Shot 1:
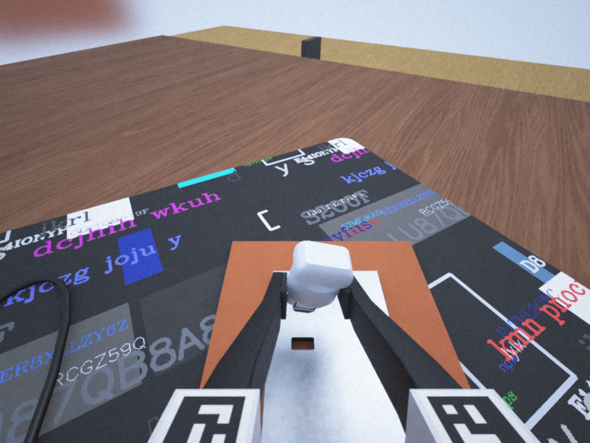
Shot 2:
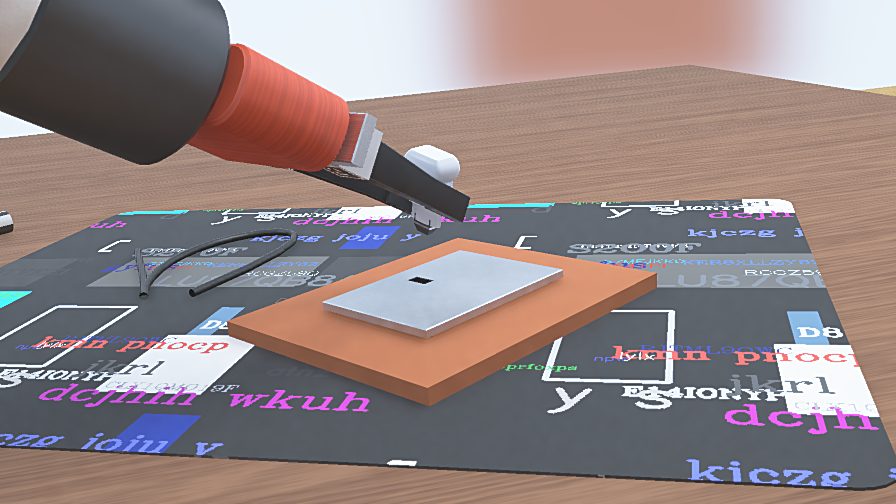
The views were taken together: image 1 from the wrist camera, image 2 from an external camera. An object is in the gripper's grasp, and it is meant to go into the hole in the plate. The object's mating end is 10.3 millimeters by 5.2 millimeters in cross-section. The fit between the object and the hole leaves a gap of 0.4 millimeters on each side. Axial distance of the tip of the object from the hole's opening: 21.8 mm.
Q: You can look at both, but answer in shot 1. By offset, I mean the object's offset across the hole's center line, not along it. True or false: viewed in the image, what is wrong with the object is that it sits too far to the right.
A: False
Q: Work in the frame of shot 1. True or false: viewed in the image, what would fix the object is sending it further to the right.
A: True
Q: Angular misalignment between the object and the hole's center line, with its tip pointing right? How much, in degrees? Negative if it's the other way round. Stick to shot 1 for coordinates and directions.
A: -14
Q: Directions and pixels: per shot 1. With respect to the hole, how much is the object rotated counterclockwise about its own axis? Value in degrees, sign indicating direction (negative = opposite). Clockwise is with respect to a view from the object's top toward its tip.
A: 0
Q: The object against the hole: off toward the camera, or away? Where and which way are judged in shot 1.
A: away
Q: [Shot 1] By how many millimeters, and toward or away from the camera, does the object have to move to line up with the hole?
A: 6.2 mm toward the camera.
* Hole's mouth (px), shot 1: [302, 343]
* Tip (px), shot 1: [301, 309]
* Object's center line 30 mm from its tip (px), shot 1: [320, 269]
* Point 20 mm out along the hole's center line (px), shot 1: [303, 323]
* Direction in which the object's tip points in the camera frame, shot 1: [-0.24, 0.73, 0.64]
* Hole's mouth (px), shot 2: [420, 280]
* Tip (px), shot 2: [424, 232]
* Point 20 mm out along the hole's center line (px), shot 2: [416, 239]
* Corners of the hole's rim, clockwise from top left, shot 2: [407, 280], [416, 276], [433, 280], [424, 284]
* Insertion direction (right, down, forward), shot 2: [0.08, 0.96, 0.28]
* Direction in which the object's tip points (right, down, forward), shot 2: [-0.10, 0.90, 0.43]
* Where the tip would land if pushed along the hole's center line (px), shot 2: [428, 276]
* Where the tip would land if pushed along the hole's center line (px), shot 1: [300, 331]
